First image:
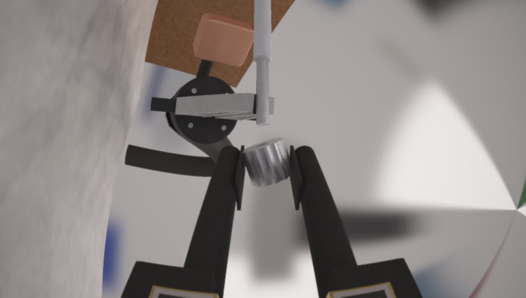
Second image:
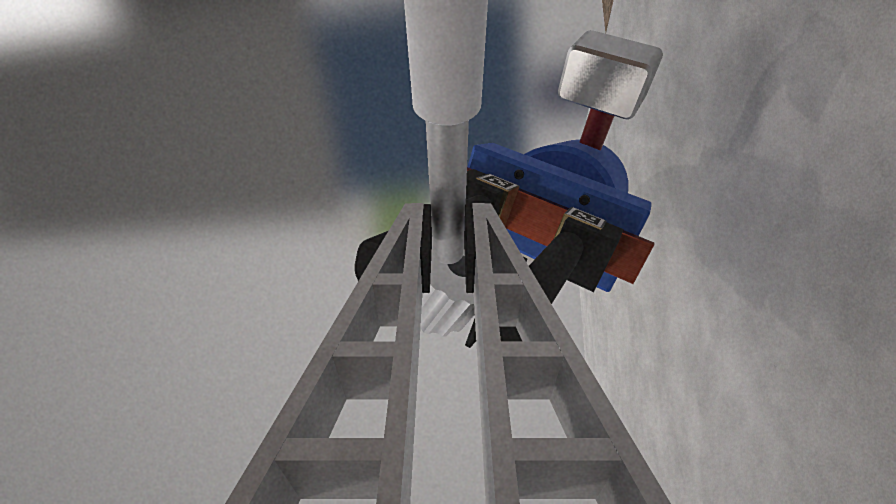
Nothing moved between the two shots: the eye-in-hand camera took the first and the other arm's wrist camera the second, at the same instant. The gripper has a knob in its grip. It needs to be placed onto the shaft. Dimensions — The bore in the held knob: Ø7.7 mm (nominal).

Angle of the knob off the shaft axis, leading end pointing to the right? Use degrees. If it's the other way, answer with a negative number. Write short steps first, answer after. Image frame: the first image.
Leading end at (261, 144)
10 mm back along its center line: (267, 162)
If it were straight, that would be at (261, 163)
The difference has a component of 5.9 px to the right
At about 1.87 px/mm, that's 5.9 / 1.87 = 3.2 mm
Its back end leans asin(3.2 / 10) = 19° that way, so its leading end points to the left
Answer: -19
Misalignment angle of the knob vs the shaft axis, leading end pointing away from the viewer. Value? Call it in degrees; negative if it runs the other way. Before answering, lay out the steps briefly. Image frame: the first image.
If it were straight, the knob would be seen about 84° from end-on
It's seen about 97° from end-on
Its back end leans 97 - 84 = 13° away from the viewer, so its leading end points toward the viewer
Answer: -13
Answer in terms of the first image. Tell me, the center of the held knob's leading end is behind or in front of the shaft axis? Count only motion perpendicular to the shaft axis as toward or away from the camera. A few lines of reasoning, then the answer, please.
The first image: leading end at (261, 144), shaft at (262, 124)
The second image: leading end at (460, 265), shaft at (448, 251)
Let g be the gap along the axis, d the offset away from the first image's camera, and s the offset to the right in the first image
s ≈ -0.3 mm
In the first image it looks 10.8 mm out along the axis: 0.98 g + 0.19 d = 10.8
In the second image it looks 3.6 mm out along the axis: 0.6 g + 0.68 d - 0.42 s = 3.6
Solving: g = 12.1 mm, d = -5.6 mm
Answer: In front
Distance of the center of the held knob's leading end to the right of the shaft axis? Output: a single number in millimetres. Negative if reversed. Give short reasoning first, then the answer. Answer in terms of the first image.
Leading end at (261, 144), shaft at (262, 124)
Gap along the axis ≈ 12.1 mm
Pushed straight on, it lands at (261, 122)
Its miss has a component of 0.6 px to the left
Scale that way ≈ 1.81 px/mm
Offset = 0.6 / 1.81 = 0.3 mm
Answer: -0.3
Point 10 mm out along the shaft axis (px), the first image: (262, 142)
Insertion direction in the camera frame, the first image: [0.00, -1.00, 0.09]
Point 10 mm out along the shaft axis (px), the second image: (448, 274)
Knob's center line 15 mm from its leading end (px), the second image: (439, 293)
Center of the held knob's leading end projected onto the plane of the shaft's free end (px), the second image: (460, 237)
